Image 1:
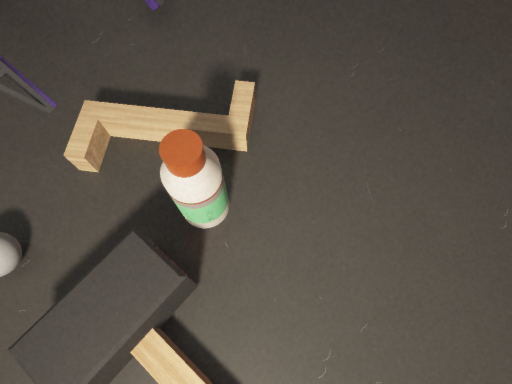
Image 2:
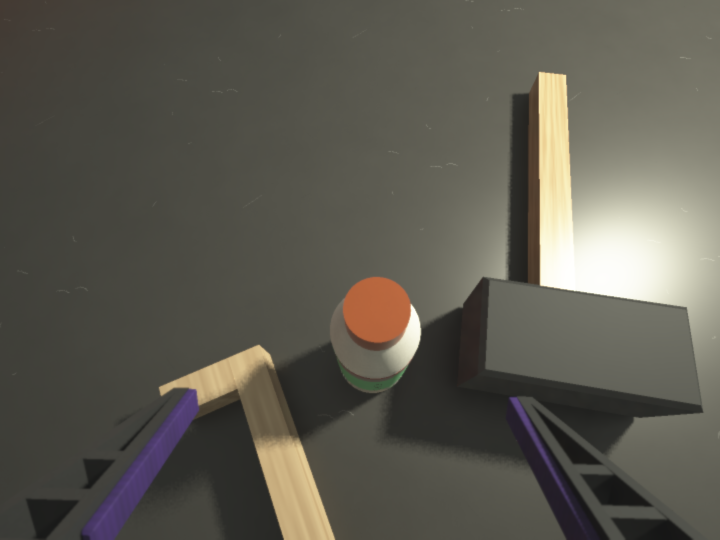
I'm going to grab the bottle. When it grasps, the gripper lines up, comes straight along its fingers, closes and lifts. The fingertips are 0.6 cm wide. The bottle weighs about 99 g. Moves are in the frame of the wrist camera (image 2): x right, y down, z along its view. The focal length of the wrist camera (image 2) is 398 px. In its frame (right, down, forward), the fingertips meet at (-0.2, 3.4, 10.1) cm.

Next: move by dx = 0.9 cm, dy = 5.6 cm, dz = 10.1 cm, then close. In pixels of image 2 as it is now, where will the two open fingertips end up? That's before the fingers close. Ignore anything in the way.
(296, 443) and (450, 448)

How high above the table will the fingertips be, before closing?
4.5 cm

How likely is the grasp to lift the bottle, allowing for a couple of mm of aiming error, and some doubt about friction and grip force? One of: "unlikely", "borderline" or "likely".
unlikely

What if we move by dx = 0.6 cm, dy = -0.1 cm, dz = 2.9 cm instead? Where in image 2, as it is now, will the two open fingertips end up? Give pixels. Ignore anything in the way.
(253, 366) and (491, 372)

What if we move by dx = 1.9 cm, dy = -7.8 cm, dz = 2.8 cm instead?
(291, 131) and (533, 134)
